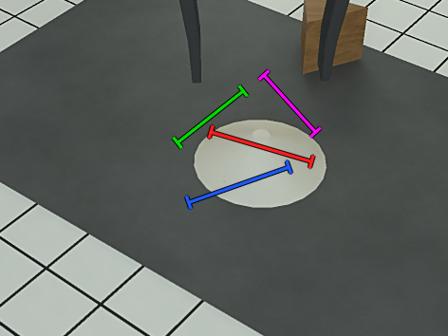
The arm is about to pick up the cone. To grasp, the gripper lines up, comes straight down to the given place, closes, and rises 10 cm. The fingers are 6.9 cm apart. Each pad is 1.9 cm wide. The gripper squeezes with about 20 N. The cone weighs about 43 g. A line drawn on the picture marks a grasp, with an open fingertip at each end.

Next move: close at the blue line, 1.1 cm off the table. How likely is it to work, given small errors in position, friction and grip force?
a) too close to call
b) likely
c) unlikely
c
